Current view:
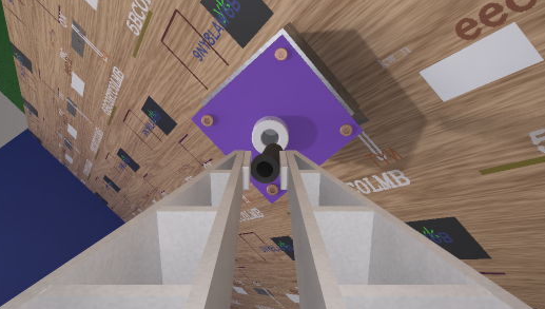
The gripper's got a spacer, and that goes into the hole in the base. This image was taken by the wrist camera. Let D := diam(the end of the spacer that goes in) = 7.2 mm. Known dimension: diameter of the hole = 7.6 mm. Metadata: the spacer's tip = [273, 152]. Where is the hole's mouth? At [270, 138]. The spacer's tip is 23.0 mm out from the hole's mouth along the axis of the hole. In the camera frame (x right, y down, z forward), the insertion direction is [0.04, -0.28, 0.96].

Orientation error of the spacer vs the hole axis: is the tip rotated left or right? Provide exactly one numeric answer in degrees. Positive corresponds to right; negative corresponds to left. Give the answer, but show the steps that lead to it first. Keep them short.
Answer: Tip at [273, 152]
10 mm back along its center line: [269, 160]
If it were straight, that would be at [273, 161]
The difference has a component of 4.1 px left
At about 2.9 px/mm, that's 4.1 / 2.9 = 1.4 mm
Its back end leans asin(1.4 / 10) = 8° that way, so its tip points right
=> 8
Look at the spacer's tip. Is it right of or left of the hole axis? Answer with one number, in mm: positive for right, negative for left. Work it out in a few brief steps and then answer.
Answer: Tip at [273, 152], hole at [270, 138]
Gap along the axis ≈ 23.0 mm
Pushed straight in, it lands at [274, 136]
Its miss has a component of 4.4 px right
Scale that way ≈ 2.35 px/mm
Offset = 4.4 / 2.35 = 1.9 mm
=> 1.9
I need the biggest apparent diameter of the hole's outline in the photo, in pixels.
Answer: 18 px
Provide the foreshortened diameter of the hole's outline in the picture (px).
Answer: 17 px
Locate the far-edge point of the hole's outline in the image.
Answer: [269, 146]
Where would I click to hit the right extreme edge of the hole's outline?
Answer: [279, 139]
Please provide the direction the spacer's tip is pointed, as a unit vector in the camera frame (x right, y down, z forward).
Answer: [0.18, -0.28, 0.94]
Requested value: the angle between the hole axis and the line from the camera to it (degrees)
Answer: 15 degrees
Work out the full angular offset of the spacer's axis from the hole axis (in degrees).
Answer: 8 degrees
